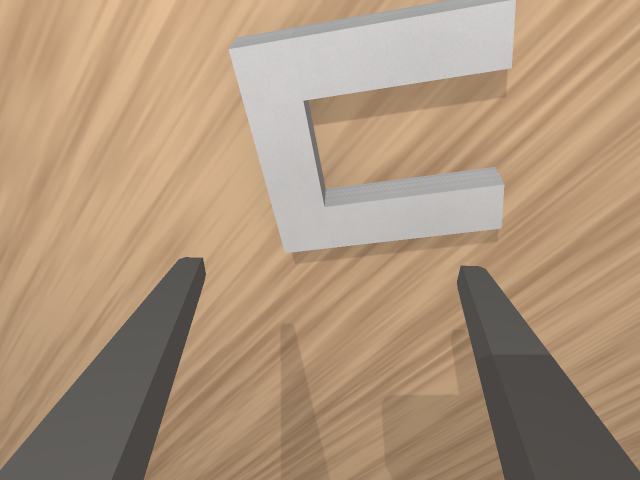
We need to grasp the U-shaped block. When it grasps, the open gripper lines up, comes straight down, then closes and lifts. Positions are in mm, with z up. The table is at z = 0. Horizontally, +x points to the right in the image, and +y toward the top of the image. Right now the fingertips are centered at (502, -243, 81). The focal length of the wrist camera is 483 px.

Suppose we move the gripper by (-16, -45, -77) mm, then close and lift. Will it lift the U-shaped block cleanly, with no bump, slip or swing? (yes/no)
no

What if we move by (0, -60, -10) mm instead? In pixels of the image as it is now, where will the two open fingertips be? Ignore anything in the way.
(234, 375) and (424, 382)

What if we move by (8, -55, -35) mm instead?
(265, 314) and (438, 320)

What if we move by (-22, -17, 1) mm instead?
(135, 310) and (370, 317)
